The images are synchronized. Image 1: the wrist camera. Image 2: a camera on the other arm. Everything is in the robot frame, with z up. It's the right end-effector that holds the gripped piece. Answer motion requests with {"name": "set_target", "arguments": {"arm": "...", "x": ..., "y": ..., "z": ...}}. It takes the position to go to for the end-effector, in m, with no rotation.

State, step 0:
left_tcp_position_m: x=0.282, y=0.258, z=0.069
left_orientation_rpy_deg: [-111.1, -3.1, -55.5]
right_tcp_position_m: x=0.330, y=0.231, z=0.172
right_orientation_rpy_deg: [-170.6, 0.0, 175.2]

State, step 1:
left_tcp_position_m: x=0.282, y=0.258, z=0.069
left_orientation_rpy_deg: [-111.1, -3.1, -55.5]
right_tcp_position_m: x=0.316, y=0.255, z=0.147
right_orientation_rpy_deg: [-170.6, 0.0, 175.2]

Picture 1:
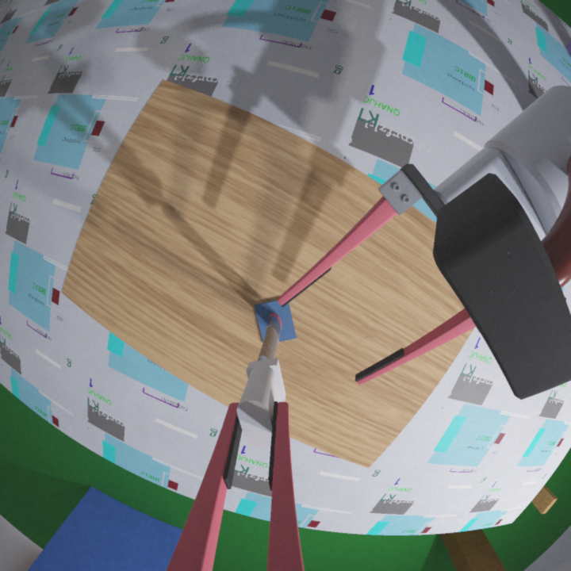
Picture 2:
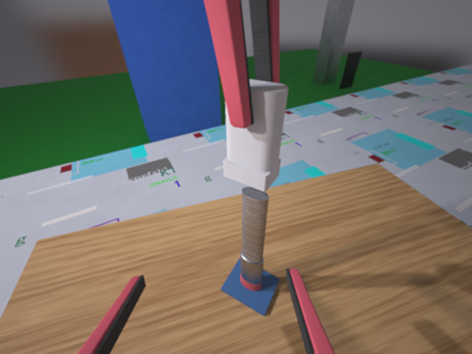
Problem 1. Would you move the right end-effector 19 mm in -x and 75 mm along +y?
{"name": "set_target", "arguments": {"arm": "right", "x": 0.297, "y": 0.330, "z": 0.147}}
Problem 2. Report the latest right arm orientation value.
[-170.6, 0.0, 175.2]
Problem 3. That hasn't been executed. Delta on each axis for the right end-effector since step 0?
x=-0.014, y=0.024, z=-0.025
